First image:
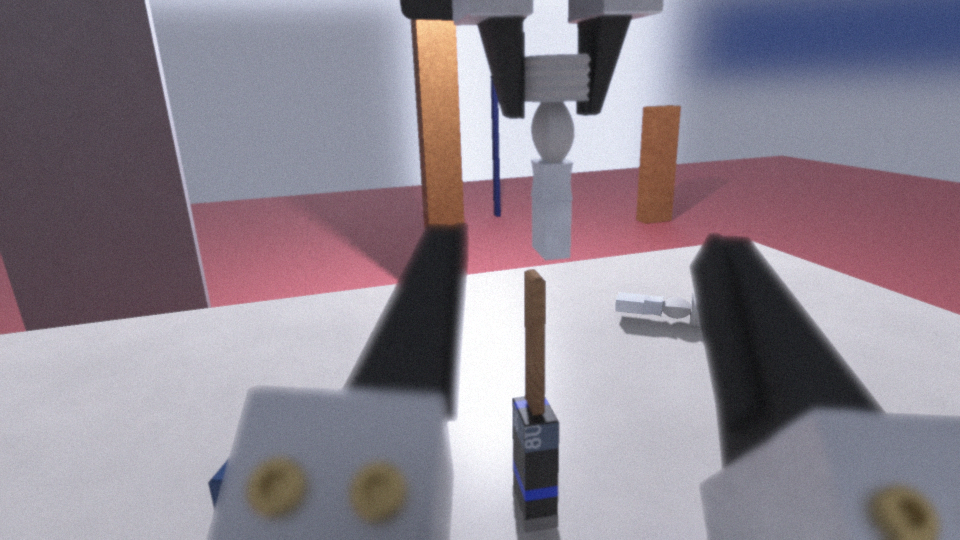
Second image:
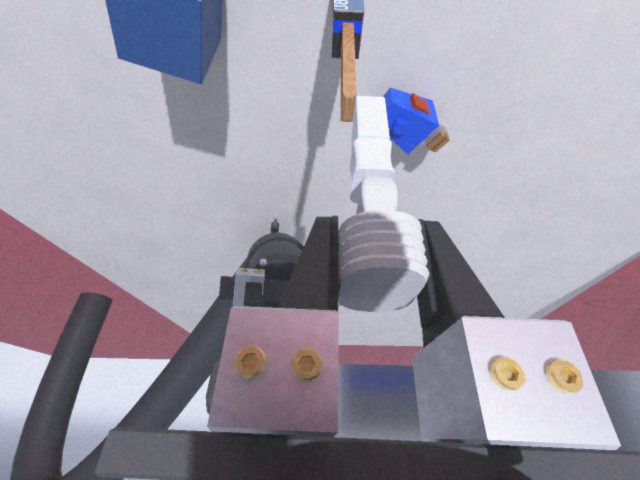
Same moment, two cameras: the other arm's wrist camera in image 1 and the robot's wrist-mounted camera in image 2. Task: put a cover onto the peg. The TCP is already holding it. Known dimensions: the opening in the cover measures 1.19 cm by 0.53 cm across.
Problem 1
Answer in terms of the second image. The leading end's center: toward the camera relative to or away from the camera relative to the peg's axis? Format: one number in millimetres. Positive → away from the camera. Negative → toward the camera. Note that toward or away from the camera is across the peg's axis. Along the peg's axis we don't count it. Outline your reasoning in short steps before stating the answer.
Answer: The second image: leading end at (366, 118), peg at (348, 109)
The first image: leading end at (550, 252), peg at (534, 273)
Let g be the gap along the axis, d the offset away from the second image's camera, and s the offset to the right in the second image
s ≈ 6.0 mm
In the second image it looks 2.8 mm out along the axis: 0.57 g + 0.82 d - 0.04 s = 2.8
In the first image it looks 6.7 mm out along the axis: 0.94 g - 0.3 d + 0.14 s = 6.7
Solving: g = 6.1 mm, d = -0.5 mm
Answer: -0.5
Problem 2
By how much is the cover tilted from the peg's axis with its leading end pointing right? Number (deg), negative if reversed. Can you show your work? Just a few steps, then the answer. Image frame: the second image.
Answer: Leading end at (366, 118)
50 mm back along its center line: (376, 252)
If it were straight, that would be at (376, 252)
The difference has a component of 0.0 px right
At about 4.33 px/mm, that's 0.0 / 4.33 = 0.0 mm
Its back end leans asin(0.0 / 50) = 0° that way
Answer: 0
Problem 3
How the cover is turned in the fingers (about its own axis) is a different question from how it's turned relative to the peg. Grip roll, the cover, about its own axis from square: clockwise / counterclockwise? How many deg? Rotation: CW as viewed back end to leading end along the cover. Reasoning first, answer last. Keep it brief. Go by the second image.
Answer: Across its leading end, its midline runs from (353, 117) to (380, 118)
Square in the fingers, that would run from (353, 117) to (380, 118)
So it's rolled about 0°
Answer: 0°
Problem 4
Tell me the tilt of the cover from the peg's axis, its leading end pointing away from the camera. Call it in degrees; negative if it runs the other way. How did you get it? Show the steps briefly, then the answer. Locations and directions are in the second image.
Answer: Leading end at (366, 118)
50 mm back along its center line: (376, 252)
If it were straight, that would be at (376, 252)
The difference has a component of 0.0 px toward the camera
At about 2.16 px/mm, that's 0.0 / 2.16 = 0.0 mm
Its back end leans asin(0.0 / 50) = 0° that way
Answer: 0
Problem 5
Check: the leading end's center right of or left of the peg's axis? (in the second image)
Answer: Right
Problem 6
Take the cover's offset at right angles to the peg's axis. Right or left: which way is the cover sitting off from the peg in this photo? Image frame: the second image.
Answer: right
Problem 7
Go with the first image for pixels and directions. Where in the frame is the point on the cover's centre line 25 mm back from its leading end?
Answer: (551, 176)
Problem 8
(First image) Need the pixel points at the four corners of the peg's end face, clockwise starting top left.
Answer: (527, 269), (534, 268), (541, 277), (535, 278)
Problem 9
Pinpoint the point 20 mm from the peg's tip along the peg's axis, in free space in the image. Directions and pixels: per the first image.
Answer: (534, 213)
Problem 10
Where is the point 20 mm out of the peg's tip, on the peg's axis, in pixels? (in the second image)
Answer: (348, 150)
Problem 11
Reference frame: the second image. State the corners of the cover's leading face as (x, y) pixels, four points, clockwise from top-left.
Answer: (356, 95), (384, 96), (376, 138), (351, 137)
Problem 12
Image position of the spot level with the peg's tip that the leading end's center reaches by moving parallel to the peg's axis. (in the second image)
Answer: (366, 106)
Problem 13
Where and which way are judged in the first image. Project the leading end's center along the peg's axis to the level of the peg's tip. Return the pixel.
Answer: (550, 270)
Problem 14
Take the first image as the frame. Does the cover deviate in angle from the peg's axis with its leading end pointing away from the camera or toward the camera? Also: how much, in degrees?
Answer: 0°
